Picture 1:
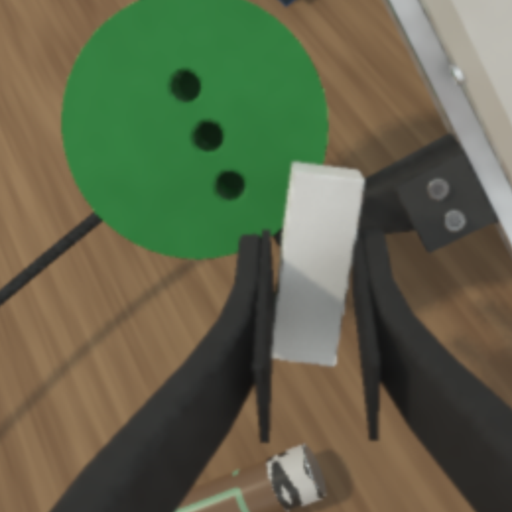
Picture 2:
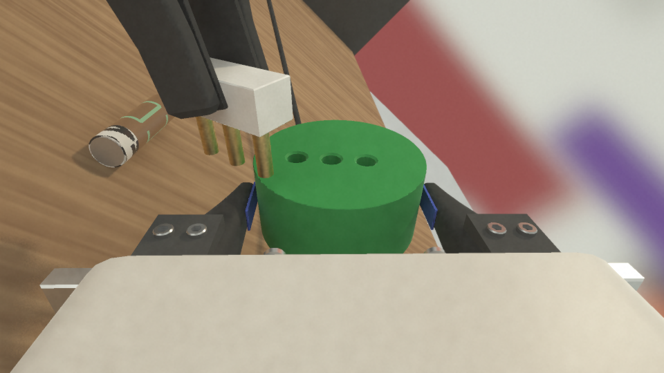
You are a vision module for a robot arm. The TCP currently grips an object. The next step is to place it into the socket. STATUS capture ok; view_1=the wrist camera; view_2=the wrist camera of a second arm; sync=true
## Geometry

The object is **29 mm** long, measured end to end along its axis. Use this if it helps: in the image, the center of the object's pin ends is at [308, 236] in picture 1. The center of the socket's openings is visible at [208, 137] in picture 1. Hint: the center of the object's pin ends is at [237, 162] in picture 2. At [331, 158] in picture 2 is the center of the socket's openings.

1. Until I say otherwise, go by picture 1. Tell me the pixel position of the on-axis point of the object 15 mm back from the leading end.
[311, 253]
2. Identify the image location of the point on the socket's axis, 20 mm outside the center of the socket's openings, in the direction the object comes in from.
[199, 147]
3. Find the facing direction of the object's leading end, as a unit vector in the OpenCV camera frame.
[0.04, -0.26, 0.96]
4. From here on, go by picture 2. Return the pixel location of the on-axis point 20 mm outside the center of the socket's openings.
[332, 103]
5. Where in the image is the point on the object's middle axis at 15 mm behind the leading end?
[229, 117]
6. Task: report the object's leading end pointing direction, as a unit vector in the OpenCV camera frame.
[0.00, 0.82, 0.57]
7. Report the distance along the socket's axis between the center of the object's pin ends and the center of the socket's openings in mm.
4.2 mm
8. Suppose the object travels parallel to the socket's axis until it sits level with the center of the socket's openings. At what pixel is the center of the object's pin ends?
[239, 173]
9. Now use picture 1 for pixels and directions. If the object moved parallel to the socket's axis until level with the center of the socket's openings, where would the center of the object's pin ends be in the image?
[308, 232]
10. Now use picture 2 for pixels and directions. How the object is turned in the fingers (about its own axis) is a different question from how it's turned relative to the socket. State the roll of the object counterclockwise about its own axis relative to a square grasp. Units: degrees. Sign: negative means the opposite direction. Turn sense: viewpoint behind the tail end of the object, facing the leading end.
-10.1
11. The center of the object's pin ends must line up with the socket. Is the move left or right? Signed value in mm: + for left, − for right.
-30.6
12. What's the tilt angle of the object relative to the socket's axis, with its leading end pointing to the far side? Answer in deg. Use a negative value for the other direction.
-0.3
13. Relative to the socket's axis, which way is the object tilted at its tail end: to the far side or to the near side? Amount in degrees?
far side, 0.3 deg
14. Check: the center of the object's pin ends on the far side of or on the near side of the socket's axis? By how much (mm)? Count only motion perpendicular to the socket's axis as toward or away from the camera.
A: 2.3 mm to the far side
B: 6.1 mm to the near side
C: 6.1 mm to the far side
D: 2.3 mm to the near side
B
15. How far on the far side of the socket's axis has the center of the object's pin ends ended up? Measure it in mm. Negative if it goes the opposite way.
-6.1
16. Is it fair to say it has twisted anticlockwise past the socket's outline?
No
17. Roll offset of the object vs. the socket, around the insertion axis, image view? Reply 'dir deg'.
cw 30.7
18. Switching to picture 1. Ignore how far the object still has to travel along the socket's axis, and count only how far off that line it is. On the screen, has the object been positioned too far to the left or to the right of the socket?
It has been positioned too far to the right.
